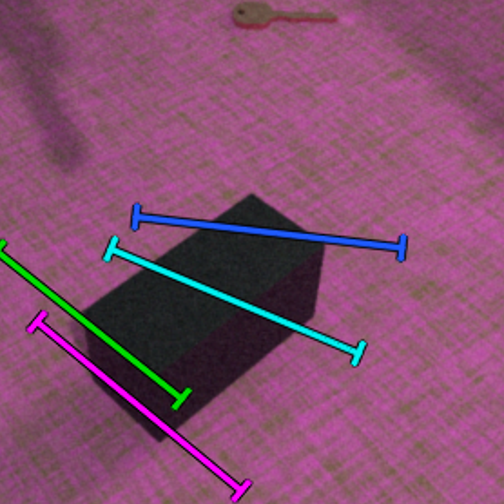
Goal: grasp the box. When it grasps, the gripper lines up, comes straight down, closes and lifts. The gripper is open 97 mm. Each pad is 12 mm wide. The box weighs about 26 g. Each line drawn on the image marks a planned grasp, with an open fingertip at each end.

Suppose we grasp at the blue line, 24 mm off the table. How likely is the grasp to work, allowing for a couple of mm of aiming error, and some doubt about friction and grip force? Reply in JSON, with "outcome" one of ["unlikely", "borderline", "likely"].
{"outcome": "unlikely"}
